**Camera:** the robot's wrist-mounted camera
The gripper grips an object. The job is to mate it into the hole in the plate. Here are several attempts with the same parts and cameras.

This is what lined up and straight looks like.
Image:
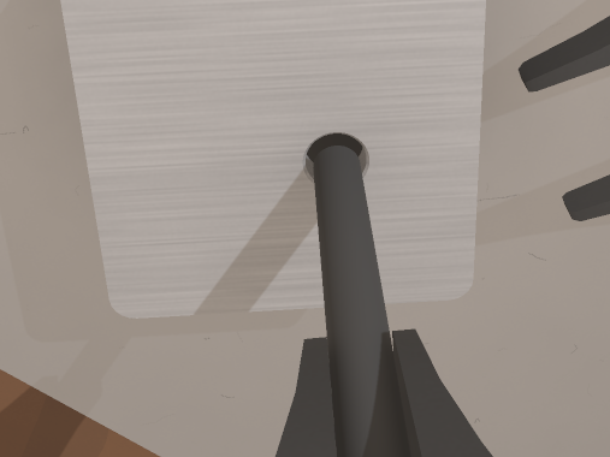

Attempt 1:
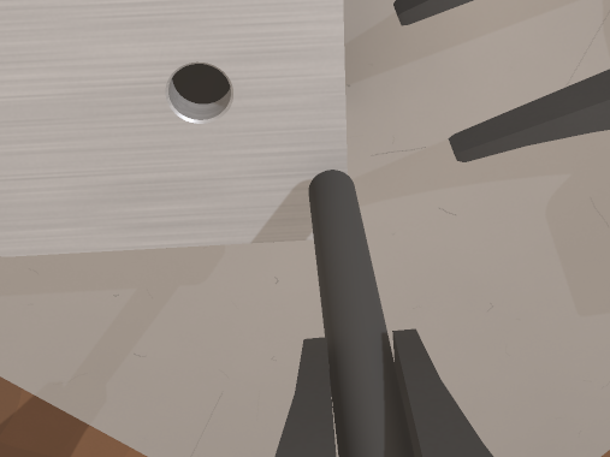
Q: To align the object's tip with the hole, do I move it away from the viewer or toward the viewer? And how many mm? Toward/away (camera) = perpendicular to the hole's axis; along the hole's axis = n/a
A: 17.3 mm toward
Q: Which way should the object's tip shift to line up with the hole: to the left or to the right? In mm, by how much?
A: 25.4 mm left
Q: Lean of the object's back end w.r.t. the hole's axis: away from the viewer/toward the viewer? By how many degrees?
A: 6 degrees toward

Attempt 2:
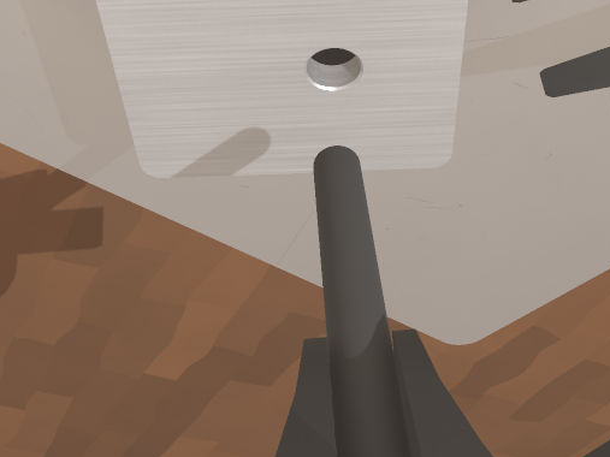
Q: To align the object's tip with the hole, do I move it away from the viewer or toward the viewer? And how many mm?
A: 4.2 mm away
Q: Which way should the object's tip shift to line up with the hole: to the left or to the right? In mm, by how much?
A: 0.3 mm right
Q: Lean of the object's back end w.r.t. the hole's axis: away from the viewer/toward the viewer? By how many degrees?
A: 20 degrees toward

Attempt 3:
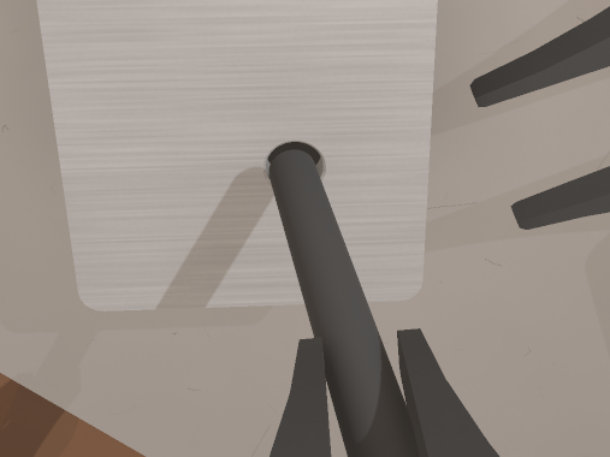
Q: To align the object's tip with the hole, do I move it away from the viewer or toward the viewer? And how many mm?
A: 6.5 mm away
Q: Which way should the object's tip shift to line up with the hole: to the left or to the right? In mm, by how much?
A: 0.5 mm right
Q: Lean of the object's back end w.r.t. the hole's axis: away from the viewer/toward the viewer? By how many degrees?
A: 0 degrees

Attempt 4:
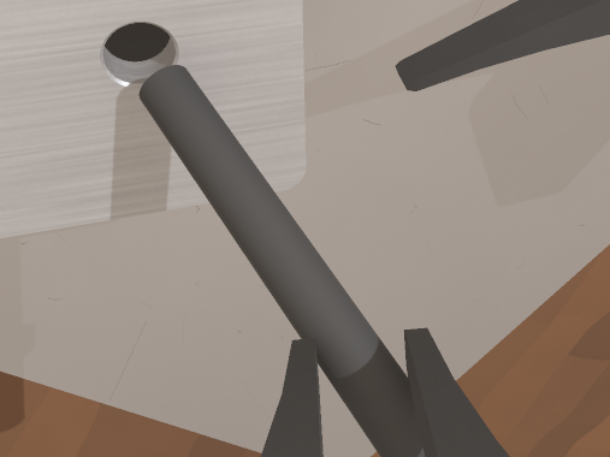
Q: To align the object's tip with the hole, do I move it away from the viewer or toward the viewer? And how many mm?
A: 3.5 mm toward
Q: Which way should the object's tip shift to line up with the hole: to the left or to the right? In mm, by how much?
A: 3.0 mm left
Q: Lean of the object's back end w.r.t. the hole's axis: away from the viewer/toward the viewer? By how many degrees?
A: 21 degrees away

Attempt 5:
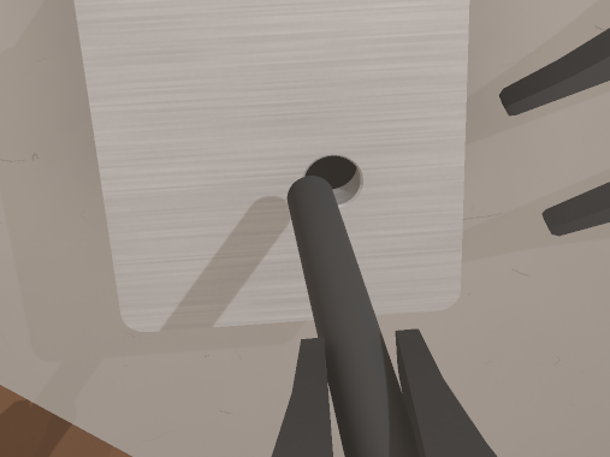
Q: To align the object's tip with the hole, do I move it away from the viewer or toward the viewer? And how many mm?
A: 4.9 mm away
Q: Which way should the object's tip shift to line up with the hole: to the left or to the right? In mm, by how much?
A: 4.8 mm right
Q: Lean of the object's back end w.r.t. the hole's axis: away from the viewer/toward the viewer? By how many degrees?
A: 4 degrees toward

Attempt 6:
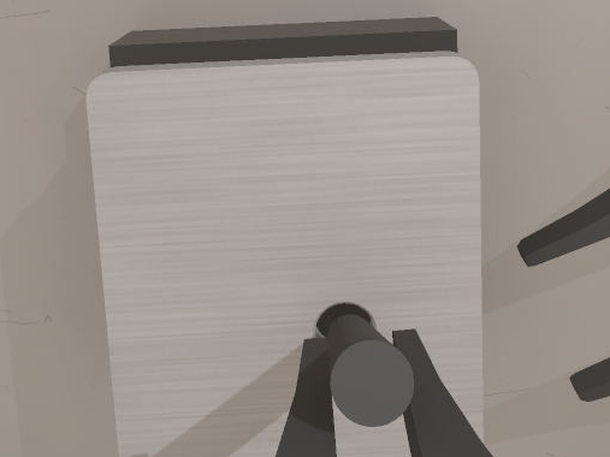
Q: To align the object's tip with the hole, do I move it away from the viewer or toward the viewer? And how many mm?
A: 1.2 mm away
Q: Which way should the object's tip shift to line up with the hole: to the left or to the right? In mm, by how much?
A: 0.9 mm left
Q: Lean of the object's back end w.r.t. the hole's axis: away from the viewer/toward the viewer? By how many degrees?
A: 22 degrees toward
